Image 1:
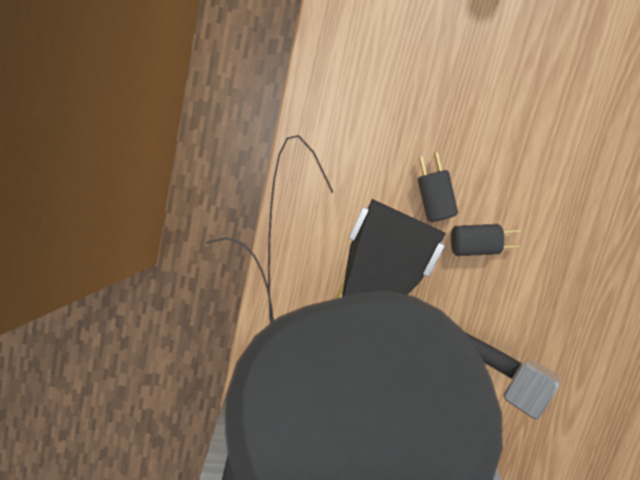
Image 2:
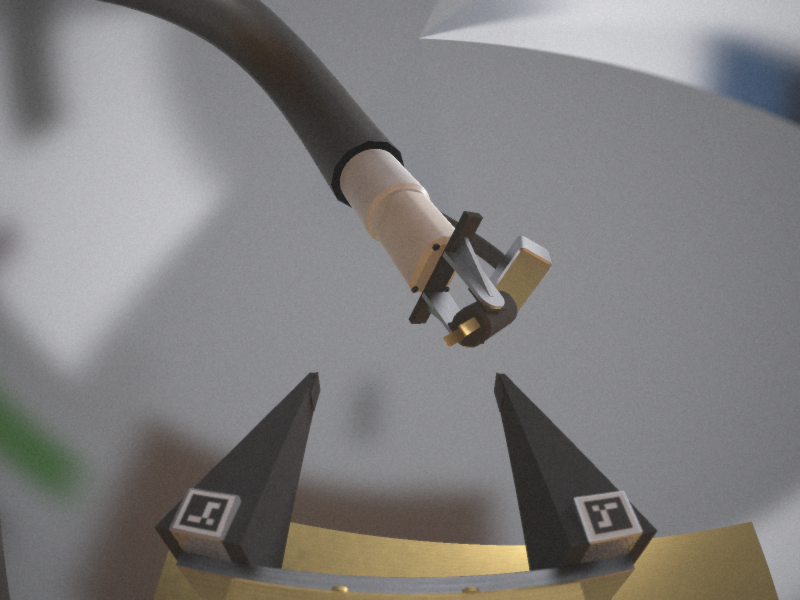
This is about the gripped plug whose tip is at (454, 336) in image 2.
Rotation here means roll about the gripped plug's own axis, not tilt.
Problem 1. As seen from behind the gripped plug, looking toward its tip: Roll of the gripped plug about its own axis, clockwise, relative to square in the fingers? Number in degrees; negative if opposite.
-17.7
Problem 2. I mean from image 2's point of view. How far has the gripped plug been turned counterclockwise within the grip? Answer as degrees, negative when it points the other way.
-17.7
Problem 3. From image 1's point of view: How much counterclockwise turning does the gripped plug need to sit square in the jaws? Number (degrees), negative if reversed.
-17.7
